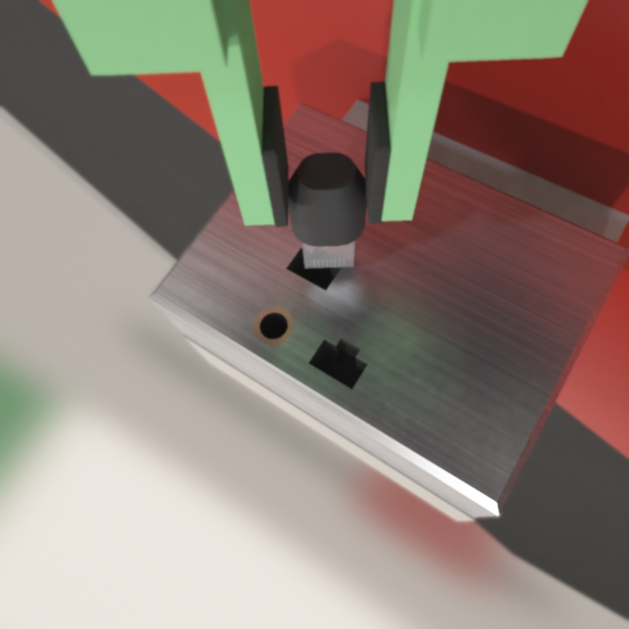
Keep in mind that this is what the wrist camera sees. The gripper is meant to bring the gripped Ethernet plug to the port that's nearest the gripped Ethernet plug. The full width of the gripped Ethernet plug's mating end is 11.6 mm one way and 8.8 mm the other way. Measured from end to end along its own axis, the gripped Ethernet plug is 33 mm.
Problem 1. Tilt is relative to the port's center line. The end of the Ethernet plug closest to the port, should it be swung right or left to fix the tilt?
It should be swung right.
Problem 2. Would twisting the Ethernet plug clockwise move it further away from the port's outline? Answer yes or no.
No
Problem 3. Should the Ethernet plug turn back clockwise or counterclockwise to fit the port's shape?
clockwise
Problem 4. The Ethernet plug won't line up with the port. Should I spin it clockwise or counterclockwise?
Spin it 34° clockwise.
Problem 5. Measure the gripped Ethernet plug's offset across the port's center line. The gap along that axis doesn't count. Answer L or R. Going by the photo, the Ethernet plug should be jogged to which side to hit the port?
L
